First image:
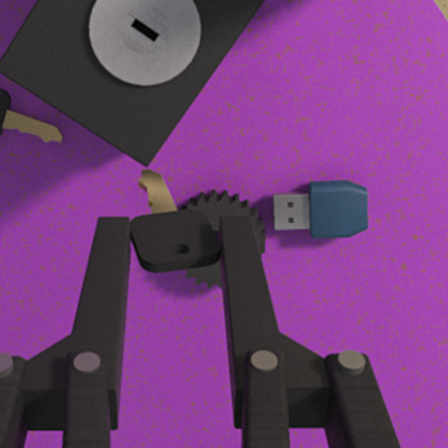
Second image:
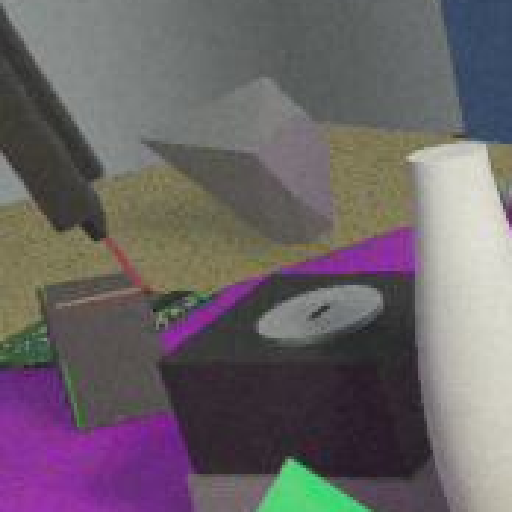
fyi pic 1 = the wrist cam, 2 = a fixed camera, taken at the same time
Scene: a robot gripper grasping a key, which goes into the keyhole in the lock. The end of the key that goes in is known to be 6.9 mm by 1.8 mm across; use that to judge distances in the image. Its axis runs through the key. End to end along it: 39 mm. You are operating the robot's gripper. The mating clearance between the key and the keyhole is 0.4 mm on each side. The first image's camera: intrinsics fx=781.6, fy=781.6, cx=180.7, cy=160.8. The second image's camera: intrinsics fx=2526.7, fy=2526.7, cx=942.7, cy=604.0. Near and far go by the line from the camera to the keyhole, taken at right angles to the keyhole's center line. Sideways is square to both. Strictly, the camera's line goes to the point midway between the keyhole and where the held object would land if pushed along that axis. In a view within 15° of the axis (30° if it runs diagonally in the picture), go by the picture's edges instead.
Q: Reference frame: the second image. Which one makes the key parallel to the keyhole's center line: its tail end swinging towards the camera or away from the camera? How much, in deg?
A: 13° away
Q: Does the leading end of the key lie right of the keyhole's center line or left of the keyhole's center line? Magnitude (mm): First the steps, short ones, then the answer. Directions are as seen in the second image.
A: Tip at [150, 291], keyhole at [319, 311]
Gap along the axis ≈ 14.8 mm
Pushed straight in, it lands at [170, 349]
Its miss has a component of 153.1 px left
Scale that way ≈ 4.39 px/mm
Offset = 153.1 / 4.39 = 34.9 mm
Final answer: 34.9 mm left
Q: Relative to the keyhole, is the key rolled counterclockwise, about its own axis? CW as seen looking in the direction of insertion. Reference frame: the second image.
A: yes
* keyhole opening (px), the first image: [145, 30]
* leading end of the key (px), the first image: [145, 172]
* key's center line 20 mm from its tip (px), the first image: [163, 215]
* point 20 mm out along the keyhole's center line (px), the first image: [143, 40]
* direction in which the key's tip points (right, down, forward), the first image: [-0.26, -0.50, 0.83]
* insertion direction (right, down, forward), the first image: [-0.02, -0.28, 0.96]
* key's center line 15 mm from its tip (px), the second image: [114, 243]
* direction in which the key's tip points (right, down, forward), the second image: [0.32, 0.63, 0.70]
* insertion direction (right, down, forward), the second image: [0.16, 0.86, 0.49]
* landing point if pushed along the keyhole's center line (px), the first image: [146, 156]
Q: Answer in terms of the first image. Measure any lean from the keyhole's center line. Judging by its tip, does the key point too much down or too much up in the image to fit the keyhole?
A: up
